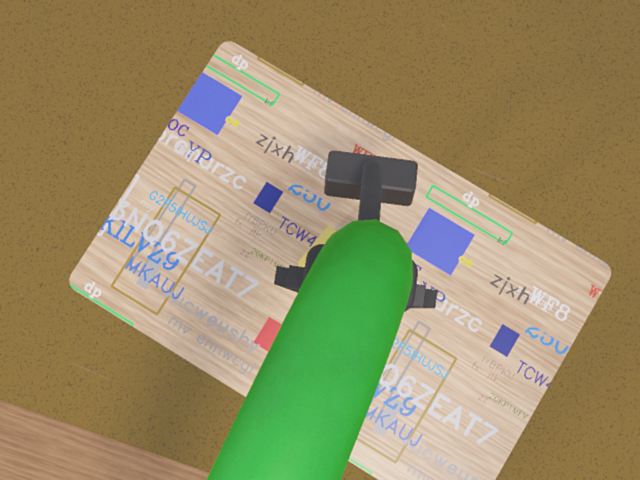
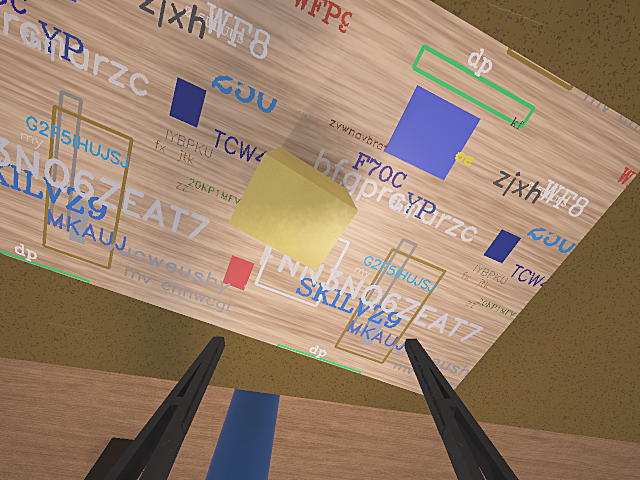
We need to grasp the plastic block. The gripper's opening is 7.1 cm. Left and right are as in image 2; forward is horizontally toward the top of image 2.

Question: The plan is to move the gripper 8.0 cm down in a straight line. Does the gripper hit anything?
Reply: No
